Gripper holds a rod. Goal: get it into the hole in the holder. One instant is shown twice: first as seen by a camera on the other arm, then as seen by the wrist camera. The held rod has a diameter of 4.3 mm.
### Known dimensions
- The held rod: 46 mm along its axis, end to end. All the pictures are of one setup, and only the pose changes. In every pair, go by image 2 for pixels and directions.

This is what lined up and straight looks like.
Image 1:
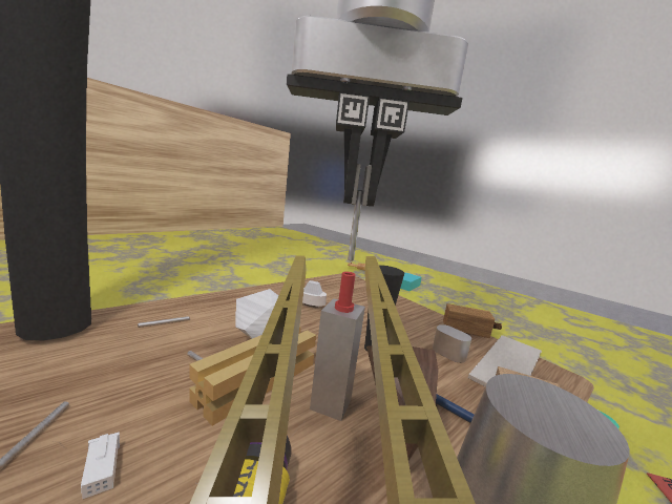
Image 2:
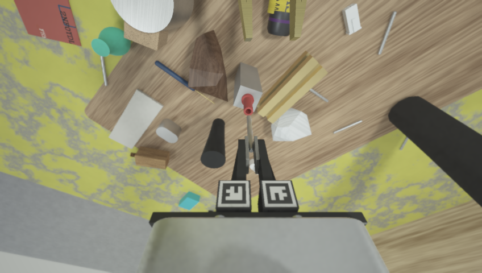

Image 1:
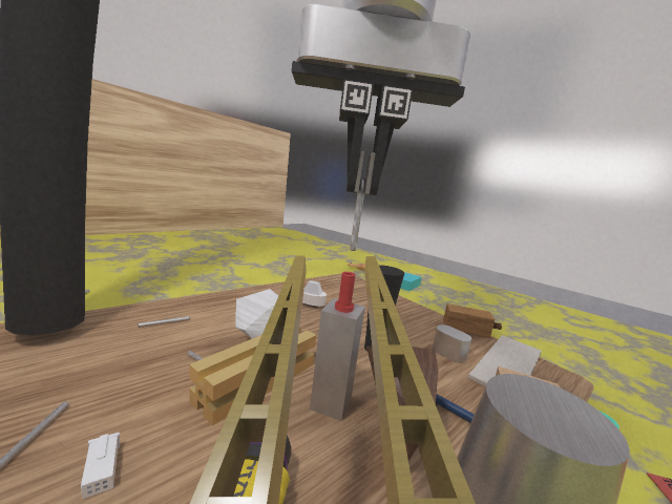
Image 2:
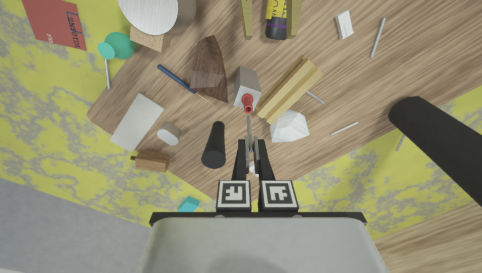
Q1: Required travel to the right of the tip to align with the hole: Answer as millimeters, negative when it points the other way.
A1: 0.3

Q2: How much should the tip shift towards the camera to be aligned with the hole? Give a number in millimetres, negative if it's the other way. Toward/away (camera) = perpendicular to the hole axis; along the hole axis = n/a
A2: -1.2

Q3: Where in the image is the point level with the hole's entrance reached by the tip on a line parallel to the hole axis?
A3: (248,108)

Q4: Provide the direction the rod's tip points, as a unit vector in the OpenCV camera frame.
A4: [0.00, -0.63, 0.78]

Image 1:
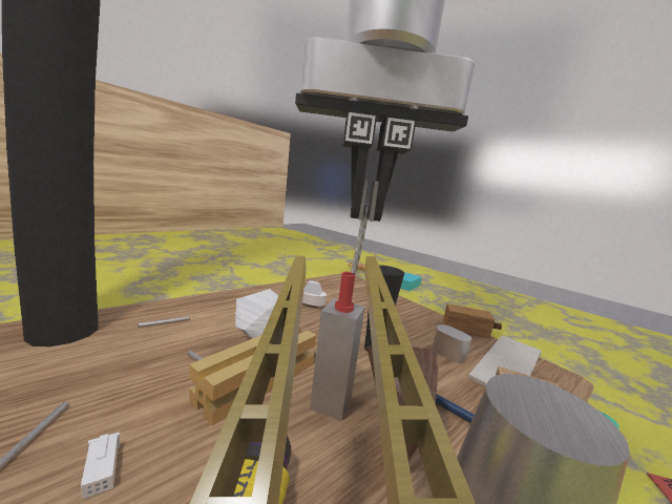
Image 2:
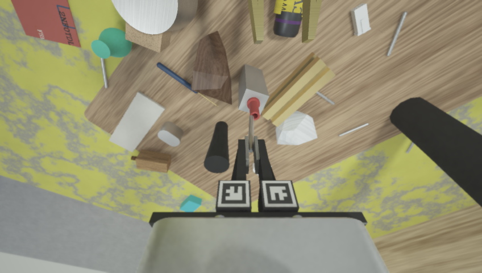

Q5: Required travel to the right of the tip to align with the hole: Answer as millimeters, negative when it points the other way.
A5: 3.3

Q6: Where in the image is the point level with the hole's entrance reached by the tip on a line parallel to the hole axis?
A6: (251,116)

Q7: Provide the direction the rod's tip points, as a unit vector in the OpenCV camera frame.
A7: [0.06, -0.63, 0.77]
